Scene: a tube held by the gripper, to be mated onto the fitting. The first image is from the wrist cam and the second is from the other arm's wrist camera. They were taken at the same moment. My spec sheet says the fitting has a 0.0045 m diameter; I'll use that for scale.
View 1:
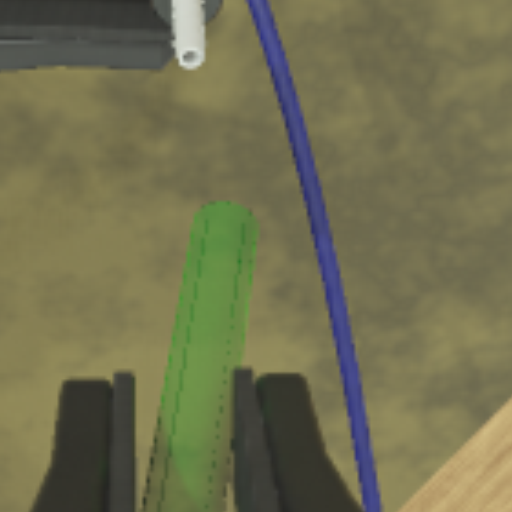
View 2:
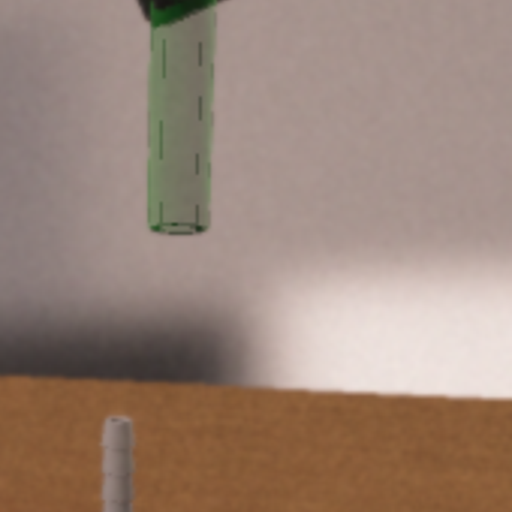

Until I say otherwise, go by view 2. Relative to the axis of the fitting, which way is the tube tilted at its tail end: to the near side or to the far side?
near side

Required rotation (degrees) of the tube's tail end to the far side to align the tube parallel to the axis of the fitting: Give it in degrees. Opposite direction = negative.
+9

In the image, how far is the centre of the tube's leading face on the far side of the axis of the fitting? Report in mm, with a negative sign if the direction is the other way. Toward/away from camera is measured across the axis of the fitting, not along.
+3.7
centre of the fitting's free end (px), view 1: (190, 57)
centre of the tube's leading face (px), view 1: (225, 224)
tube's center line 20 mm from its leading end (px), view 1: (207, 343)
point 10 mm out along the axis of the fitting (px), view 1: (194, 101)
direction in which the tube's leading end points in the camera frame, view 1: [0.13, -0.59, 0.80]
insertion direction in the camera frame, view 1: [-0.04, -0.59, 0.81]
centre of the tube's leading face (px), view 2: (178, 228)
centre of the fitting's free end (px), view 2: (118, 419)
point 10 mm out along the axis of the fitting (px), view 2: (118, 345)
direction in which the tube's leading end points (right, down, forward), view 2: [0.00, 0.97, 0.26]
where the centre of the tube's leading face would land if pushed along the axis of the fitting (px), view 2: (176, 414)
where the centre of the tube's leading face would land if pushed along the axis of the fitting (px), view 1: (214, 102)
